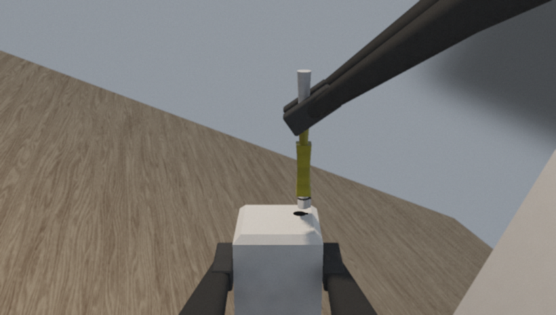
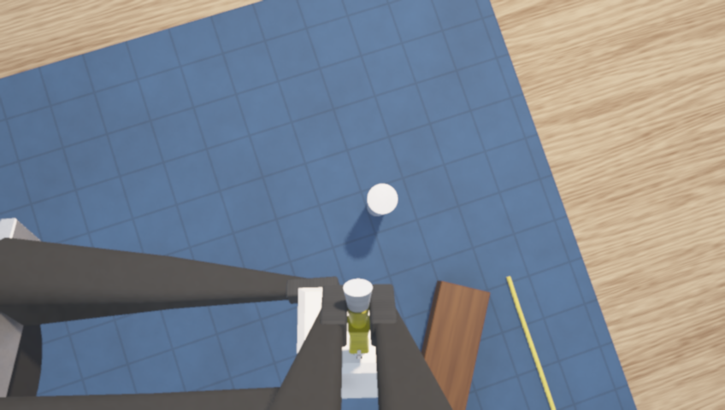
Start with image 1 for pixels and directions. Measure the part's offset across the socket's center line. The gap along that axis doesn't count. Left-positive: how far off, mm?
-1.2 mm
